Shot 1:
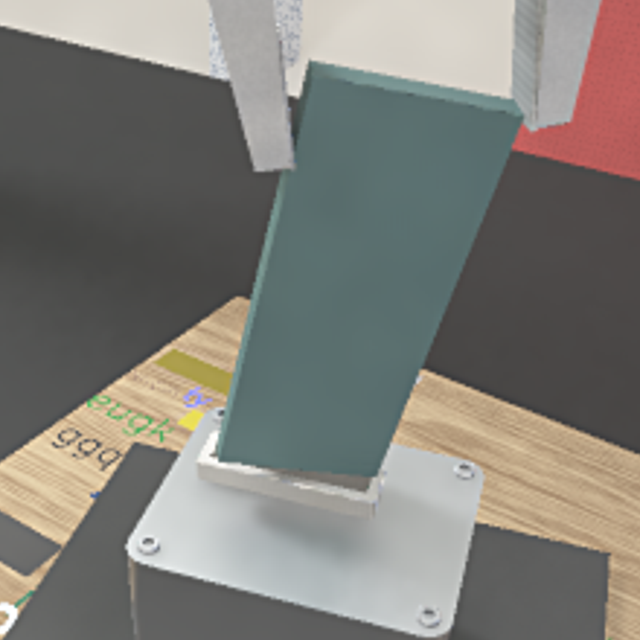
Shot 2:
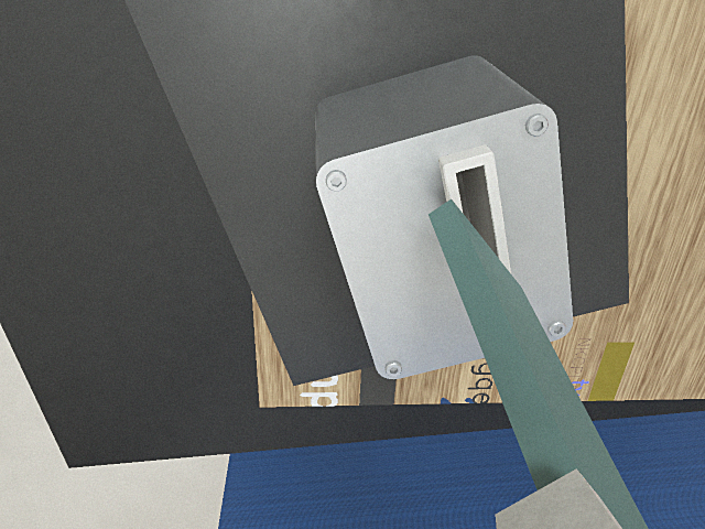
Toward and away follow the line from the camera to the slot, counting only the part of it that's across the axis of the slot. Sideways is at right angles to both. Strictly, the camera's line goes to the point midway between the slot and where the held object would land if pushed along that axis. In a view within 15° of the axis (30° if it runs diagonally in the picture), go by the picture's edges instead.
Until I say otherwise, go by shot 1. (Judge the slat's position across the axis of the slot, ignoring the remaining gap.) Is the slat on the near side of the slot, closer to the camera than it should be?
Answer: Yes

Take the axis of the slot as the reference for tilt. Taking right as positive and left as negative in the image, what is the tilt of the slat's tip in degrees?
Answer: -10°

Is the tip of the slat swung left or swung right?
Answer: It's swung left.

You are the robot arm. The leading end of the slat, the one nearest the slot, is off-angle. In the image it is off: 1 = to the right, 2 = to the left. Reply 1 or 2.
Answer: 2

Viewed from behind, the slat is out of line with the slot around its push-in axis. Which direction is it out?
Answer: Counterclockwise

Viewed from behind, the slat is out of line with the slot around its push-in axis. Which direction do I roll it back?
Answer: Clockwise

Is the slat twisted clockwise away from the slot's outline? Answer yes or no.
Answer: No

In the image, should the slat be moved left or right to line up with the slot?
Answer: Left

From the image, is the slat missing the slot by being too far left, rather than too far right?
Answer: No
